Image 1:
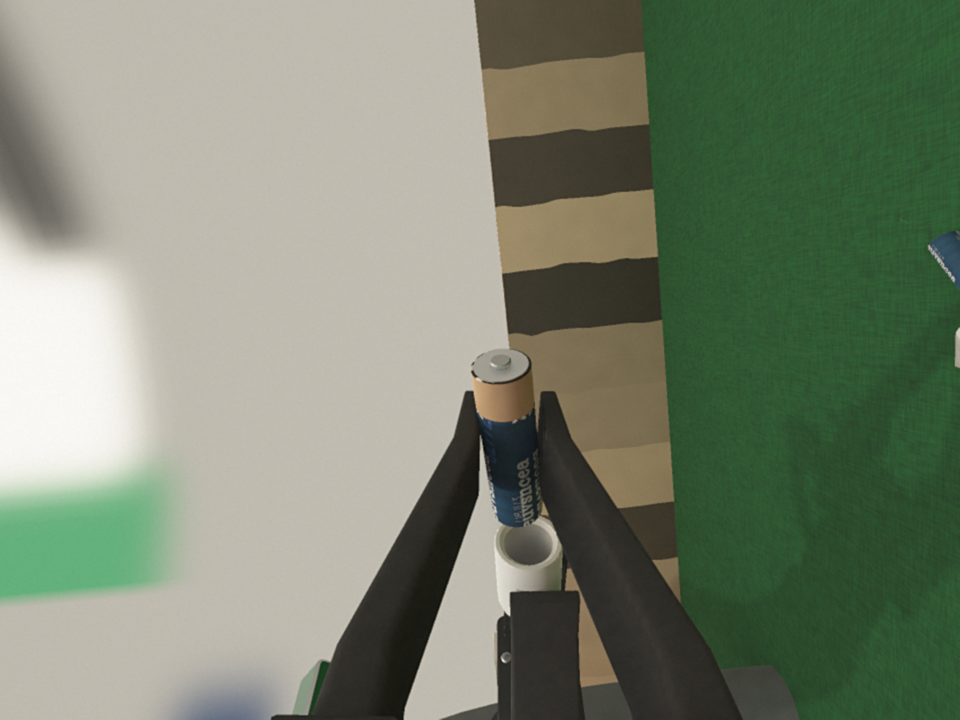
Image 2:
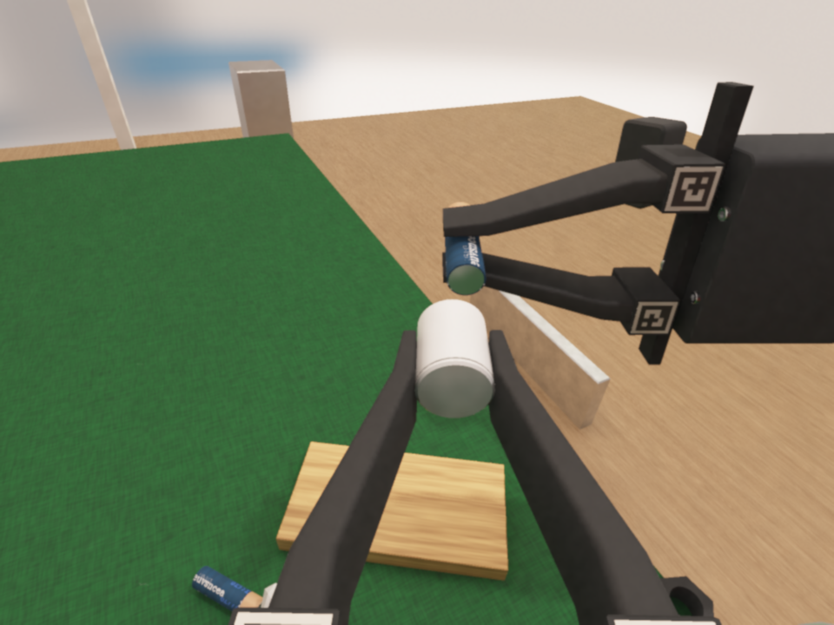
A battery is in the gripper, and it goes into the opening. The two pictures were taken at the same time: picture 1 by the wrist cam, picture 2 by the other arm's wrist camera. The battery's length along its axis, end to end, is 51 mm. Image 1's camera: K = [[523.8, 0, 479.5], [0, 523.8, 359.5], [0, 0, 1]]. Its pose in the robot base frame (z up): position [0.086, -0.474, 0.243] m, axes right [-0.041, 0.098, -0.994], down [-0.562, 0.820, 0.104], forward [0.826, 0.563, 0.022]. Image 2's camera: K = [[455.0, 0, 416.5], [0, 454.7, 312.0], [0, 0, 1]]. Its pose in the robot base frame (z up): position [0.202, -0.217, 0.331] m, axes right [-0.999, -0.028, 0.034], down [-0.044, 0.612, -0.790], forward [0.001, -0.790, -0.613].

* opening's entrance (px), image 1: [528, 540]
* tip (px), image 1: [517, 507]
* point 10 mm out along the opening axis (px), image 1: [528, 520]
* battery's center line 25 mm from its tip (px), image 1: [509, 443]
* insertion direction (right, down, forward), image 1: [0.06, 0.82, 0.56]
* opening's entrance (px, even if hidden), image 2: [451, 326]
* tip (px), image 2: [466, 280]
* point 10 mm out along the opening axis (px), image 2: [450, 309]
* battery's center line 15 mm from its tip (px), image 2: [463, 258]
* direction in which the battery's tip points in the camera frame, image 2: [-0.03, 0.63, -0.78]
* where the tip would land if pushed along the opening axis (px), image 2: [470, 318]
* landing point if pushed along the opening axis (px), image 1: [518, 557]

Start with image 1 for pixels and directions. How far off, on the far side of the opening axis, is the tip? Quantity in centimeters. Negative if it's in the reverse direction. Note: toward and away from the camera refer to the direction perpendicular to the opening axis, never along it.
-0.63

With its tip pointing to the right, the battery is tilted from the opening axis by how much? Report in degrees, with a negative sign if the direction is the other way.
3.3

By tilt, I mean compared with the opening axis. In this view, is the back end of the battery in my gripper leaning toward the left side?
Yes

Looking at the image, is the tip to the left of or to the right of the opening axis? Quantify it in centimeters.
left, 0.30 cm

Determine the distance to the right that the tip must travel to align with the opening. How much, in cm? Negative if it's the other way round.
0.30

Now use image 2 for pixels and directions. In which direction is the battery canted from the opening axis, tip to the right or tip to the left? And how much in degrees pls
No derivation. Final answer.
left, 0.4 degrees

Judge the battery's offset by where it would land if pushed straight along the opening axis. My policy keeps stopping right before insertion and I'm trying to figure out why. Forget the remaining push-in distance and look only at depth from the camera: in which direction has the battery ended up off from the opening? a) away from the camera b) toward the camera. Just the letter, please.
b
